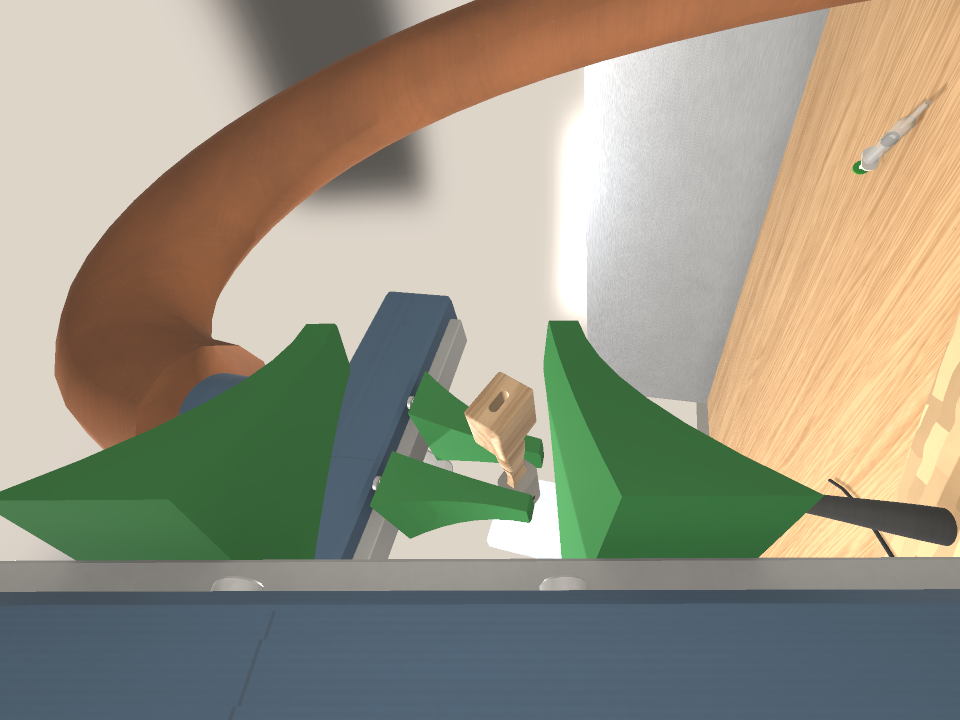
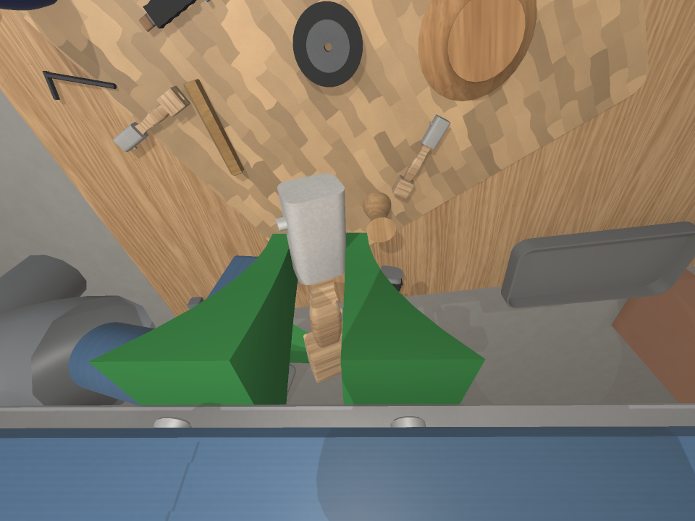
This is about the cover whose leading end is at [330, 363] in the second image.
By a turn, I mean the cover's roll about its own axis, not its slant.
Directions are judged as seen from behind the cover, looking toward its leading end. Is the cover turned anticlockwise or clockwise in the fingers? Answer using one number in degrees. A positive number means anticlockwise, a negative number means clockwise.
23
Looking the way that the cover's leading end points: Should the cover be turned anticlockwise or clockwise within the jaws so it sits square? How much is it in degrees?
23 degrees clockwise
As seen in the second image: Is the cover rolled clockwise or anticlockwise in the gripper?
anticlockwise
